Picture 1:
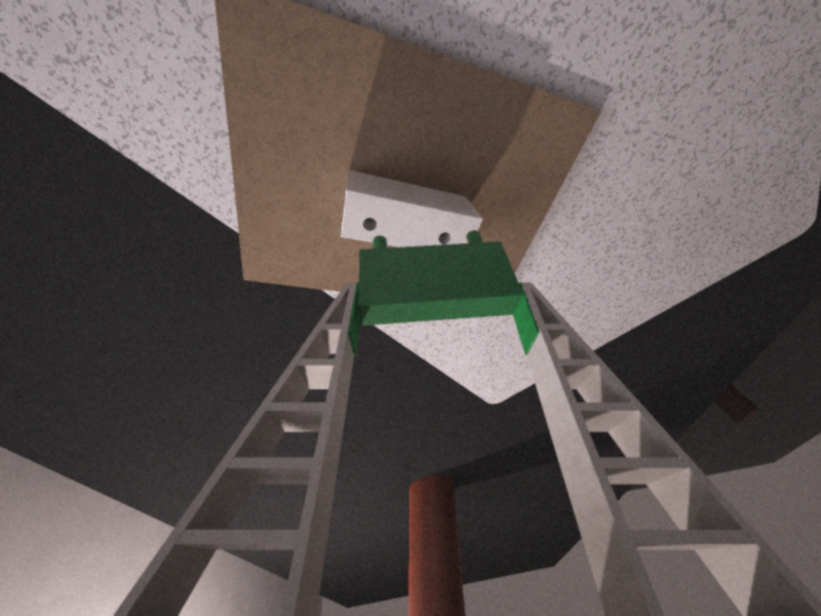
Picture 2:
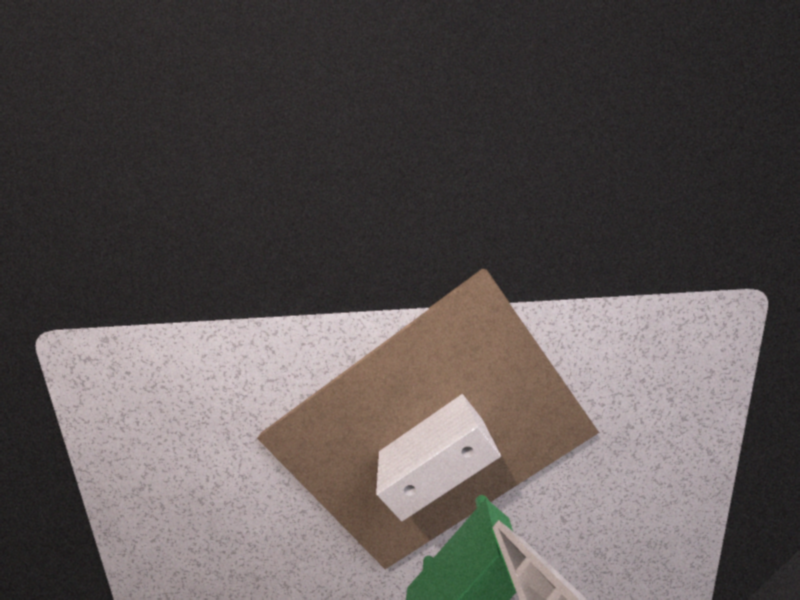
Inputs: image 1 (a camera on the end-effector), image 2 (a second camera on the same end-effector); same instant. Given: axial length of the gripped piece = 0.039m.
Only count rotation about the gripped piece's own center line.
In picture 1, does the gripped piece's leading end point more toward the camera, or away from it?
Away

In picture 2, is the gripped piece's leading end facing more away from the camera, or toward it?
Away
